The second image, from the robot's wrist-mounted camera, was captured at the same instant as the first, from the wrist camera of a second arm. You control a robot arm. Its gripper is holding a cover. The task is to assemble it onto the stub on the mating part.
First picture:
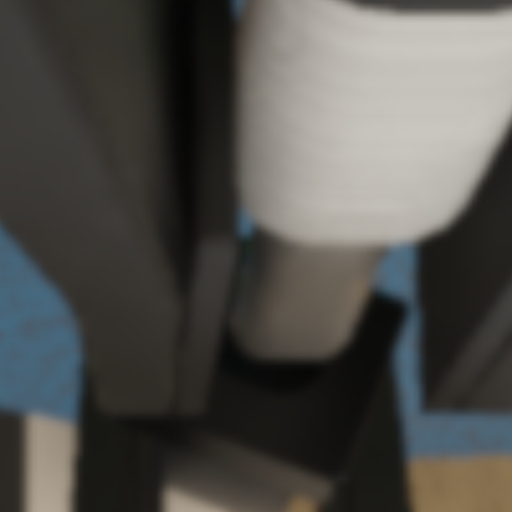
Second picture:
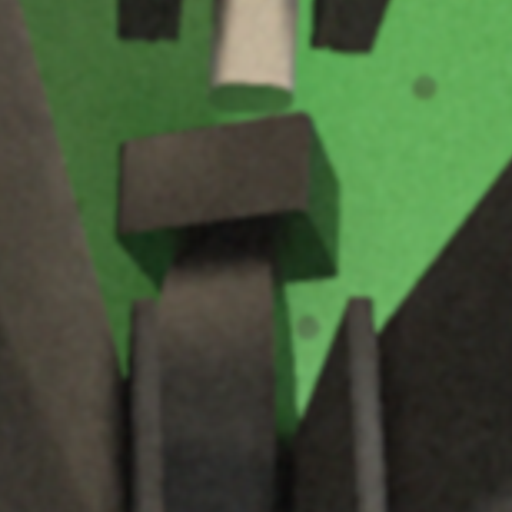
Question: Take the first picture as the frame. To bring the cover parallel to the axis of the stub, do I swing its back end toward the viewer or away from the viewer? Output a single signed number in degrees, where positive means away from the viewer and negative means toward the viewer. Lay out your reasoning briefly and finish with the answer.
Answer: Leading end at (263, 347)
50 mm back along its center line: (233, 458)
If it were straight, that would be at (228, 461)
The difference has a component of 4.2 px away from the viewer
At about 8.6 px/mm, that's 4.2 / 8.6 = 0.5 mm
Its back end leans asin(0.5 / 50) = 1° that way, so its leading end points toward the viewer
So: -1

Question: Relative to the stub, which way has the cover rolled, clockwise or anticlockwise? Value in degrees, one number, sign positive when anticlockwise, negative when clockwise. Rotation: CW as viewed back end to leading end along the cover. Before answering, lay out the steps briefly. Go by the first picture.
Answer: Across its leading end, its midline runs from (149, 301) to (379, 394)
Matched to the stub, that would run from (139, 348) to (387, 347)
So it's rolled about 23° anticlockwise
So: 23

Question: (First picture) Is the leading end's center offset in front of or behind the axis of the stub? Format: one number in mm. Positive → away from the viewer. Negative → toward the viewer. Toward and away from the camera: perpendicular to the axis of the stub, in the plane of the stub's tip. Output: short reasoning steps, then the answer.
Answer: The first picture: leading end at (263, 347), stub at (290, 322)
The second picture: leading end at (232, 164), stub at (250, 98)
Let g be the gap along the axis, d the offset away from the first picture's camera, and s the offset to the right in the first picture
s ≈ -1.6 mm
In the first picture it looks 2.9 mm out along the axis: 0.29 g - 0.96 d - 0.02 s = 2.9
In the second picture it looks 7.0 mm out along the axis: 0.86 g + 0.51 d - 0.11 s = 7.0
Solving: g = 8.2 mm, d = -0.5 mm
So: -0.5

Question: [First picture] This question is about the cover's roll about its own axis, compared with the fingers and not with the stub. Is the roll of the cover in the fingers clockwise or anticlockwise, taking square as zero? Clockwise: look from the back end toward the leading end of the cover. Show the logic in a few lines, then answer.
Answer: Across its leading end, its midline runs from (149, 301) to (379, 394)
Square in the fingers, that would run from (139, 348) to (387, 346)
So it's rolled about 23° anticlockwise
So: Anticlockwise
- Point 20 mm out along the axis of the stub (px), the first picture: (271, 379)
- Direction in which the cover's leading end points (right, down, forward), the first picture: [-0.01, -0.20, -0.98]
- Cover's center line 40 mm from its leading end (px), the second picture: (218, 502)
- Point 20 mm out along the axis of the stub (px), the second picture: (241, 262)
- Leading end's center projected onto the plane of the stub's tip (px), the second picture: (236, 97)
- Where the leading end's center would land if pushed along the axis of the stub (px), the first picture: (271, 322)
